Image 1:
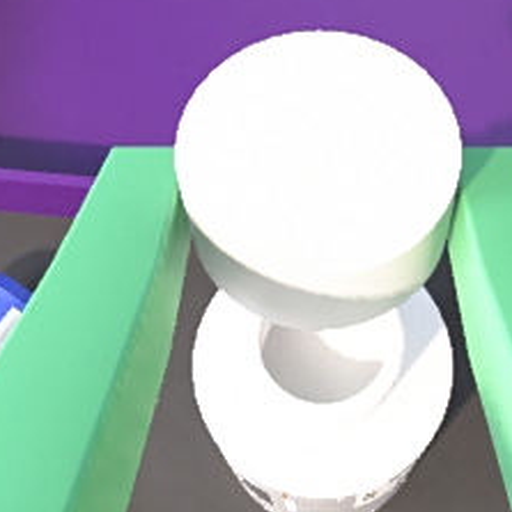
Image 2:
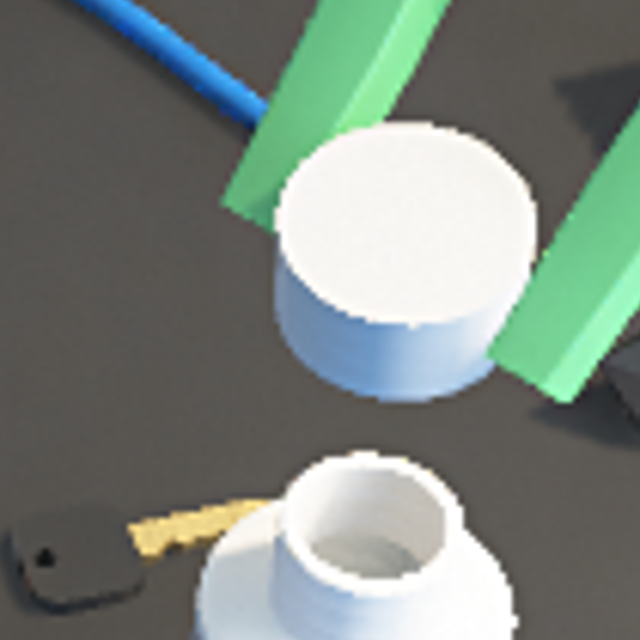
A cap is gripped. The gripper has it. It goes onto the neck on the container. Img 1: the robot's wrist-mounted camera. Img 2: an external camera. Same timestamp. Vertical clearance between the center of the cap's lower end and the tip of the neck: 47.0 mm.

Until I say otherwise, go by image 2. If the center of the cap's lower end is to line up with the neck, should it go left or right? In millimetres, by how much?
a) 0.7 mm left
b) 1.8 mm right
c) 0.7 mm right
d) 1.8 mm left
b
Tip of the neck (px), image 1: [323, 338]
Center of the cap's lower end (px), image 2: [399, 300]
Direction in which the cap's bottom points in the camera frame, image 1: [0.01, 0.49, 0.87]
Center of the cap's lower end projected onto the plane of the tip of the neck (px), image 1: [319, 308]
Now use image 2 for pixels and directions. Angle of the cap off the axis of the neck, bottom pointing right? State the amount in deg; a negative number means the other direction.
3
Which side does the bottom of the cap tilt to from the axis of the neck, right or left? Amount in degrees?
Right, 3 degrees
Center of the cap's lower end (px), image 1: [319, 211]
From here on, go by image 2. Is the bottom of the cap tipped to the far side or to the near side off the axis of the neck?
Far side
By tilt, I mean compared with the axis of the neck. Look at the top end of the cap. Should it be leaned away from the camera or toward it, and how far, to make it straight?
Away from the camera, 7 degrees
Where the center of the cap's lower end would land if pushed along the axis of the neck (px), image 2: [354, 544]
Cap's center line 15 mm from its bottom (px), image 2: [406, 224]
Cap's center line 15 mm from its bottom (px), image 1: [317, 148]
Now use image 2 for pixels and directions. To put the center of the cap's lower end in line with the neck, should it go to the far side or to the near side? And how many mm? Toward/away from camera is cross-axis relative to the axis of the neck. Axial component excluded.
Far side, 4.6 mm
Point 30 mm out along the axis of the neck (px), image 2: [400, 370]
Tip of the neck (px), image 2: [372, 521]
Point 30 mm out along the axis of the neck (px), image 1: [324, 287]
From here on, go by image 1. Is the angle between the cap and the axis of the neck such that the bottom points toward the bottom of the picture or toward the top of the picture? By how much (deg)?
Down, 8 degrees
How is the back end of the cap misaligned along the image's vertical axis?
Tilted up
